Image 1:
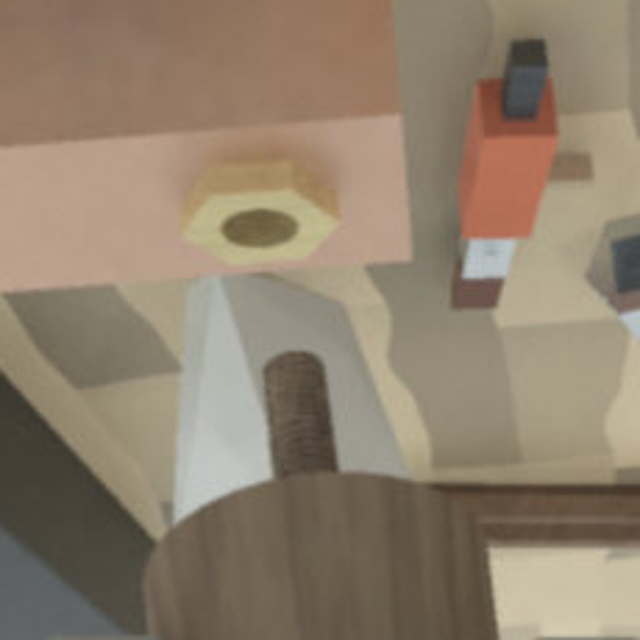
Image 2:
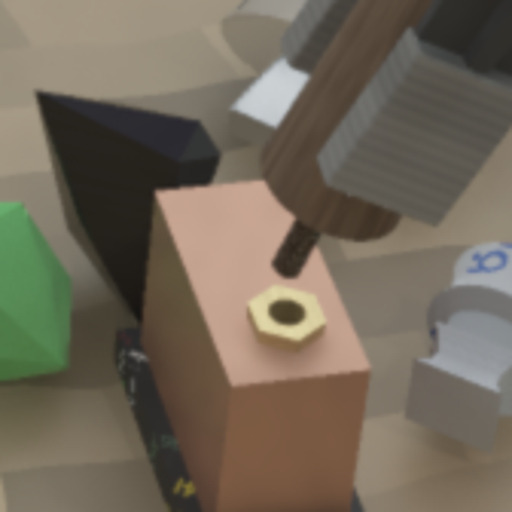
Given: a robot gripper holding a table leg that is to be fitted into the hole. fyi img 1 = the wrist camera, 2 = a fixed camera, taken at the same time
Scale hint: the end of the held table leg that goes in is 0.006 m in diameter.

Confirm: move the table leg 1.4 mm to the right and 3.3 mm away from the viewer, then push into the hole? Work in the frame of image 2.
Not yet. Tilt the table leg's back end 16° to the left, pivoting on its leading end. Then make that move, and slide it straight in.
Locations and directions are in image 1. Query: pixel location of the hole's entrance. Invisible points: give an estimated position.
[259, 228]
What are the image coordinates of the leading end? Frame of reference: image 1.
[293, 369]
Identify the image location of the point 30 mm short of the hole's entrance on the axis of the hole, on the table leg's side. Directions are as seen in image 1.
[267, 533]
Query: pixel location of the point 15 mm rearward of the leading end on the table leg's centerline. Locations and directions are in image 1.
[308, 503]
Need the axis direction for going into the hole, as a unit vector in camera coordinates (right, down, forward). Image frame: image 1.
[-0.04, -0.88, 0.48]
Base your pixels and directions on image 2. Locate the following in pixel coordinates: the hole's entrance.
[287, 312]
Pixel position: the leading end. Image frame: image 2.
[285, 268]
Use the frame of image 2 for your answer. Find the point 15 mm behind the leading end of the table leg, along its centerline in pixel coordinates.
[315, 213]
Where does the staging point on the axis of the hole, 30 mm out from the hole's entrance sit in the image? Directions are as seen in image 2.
[302, 192]
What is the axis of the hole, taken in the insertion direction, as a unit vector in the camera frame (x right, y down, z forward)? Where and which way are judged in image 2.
[-0.04, 0.84, 0.54]
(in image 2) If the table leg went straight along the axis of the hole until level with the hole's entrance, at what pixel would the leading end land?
[278, 322]
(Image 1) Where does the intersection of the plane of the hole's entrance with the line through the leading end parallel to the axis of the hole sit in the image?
[288, 239]
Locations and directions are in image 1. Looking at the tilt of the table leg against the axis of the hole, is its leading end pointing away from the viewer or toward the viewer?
away
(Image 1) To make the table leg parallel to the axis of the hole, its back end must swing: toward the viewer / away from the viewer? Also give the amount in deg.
16° away
